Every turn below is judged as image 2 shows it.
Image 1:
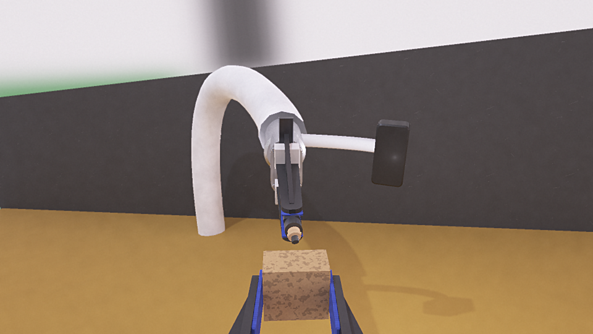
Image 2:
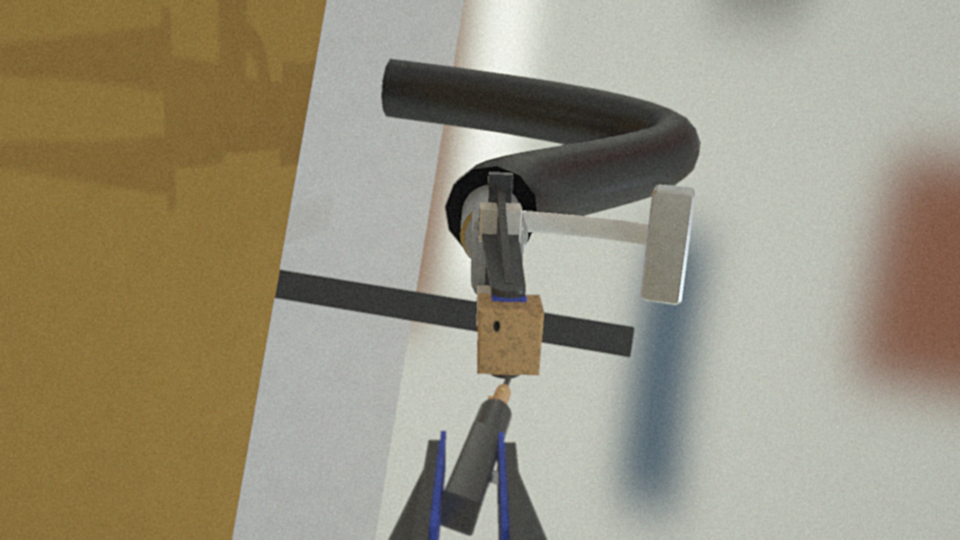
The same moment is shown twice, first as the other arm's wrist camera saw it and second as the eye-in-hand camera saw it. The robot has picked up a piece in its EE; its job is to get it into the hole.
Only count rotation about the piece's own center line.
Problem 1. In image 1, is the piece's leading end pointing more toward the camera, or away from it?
toward
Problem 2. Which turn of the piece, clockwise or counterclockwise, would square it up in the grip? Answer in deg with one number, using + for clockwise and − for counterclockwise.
-11
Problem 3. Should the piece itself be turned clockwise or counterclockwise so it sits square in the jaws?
counterclockwise
